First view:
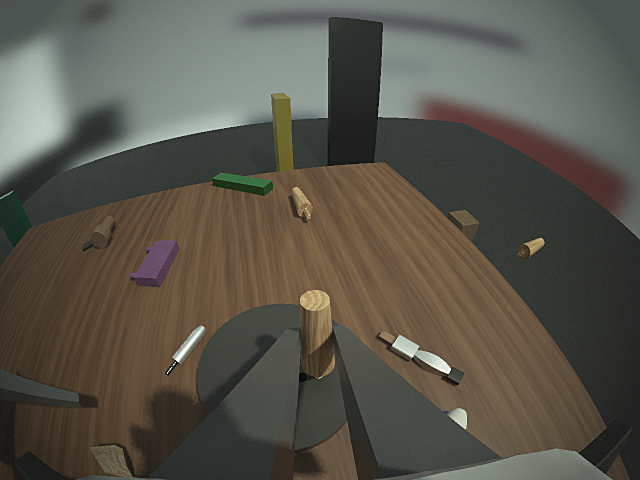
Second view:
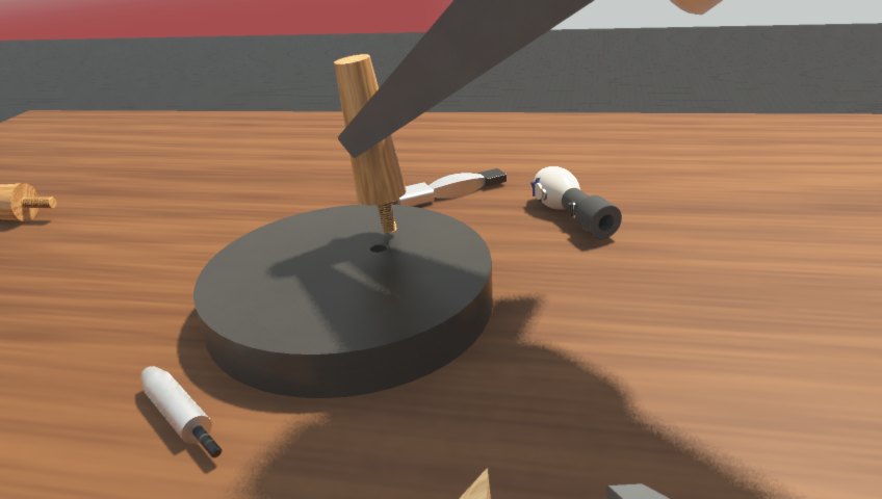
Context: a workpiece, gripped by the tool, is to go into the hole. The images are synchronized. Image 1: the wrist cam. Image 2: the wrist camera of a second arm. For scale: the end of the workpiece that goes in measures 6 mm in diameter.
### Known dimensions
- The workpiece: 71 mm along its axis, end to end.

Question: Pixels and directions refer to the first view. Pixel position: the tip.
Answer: (318, 374)

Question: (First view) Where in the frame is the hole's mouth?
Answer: (301, 377)

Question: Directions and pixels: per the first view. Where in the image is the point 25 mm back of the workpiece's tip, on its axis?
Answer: (317, 355)

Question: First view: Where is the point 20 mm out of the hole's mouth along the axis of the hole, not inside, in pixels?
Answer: (299, 365)

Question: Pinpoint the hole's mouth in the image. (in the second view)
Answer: (378, 247)

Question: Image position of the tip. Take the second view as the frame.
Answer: (389, 230)

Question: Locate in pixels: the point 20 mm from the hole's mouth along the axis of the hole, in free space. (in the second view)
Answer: (373, 203)

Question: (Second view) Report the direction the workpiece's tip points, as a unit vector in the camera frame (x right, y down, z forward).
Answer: [0.16, 0.88, 0.45]

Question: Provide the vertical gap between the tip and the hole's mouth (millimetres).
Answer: 2.3

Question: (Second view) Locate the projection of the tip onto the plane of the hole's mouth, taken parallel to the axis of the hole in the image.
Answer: (390, 235)

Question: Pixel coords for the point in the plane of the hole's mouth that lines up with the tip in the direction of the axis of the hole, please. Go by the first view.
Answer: (318, 376)

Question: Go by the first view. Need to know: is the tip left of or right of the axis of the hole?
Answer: right

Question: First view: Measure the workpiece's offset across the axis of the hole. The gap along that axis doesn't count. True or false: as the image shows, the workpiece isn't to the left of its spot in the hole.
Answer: True

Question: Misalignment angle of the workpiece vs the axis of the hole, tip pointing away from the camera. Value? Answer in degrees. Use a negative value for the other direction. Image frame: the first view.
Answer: -6

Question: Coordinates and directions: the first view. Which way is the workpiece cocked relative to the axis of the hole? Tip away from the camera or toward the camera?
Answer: toward
